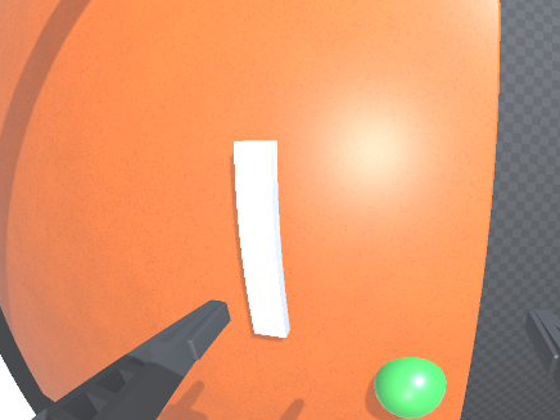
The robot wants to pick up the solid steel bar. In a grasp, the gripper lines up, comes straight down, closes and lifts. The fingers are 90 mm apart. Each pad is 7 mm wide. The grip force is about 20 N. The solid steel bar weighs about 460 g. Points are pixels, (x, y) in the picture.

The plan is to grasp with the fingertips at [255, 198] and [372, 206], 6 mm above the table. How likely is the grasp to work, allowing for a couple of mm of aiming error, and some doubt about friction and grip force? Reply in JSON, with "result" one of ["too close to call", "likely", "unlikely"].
{"result": "unlikely"}
